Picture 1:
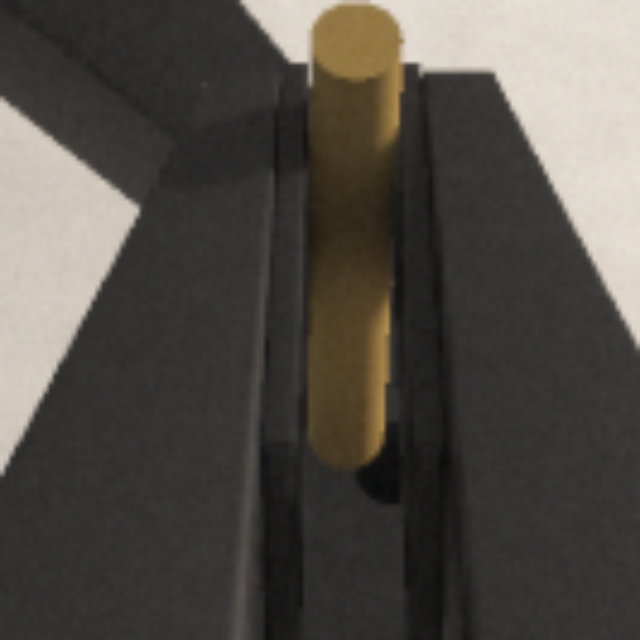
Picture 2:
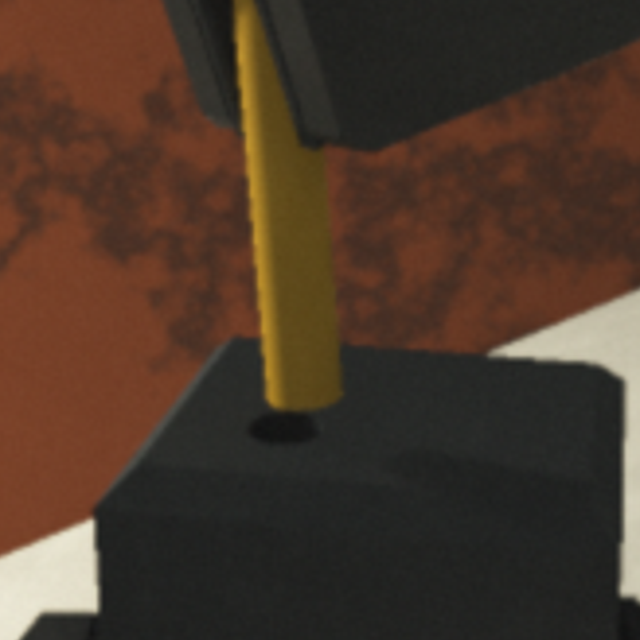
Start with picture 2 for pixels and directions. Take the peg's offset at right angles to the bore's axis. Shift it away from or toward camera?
Away

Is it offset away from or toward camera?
Toward

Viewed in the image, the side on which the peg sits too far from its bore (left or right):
Right

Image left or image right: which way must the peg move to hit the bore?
Image left

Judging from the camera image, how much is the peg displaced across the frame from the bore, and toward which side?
1 mm toward the right

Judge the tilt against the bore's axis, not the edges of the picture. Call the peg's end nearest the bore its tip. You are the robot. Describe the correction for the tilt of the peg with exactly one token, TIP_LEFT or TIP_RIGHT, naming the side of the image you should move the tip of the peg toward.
TIP_LEFT

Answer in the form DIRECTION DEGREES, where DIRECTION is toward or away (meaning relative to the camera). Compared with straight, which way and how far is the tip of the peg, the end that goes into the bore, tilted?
toward 4
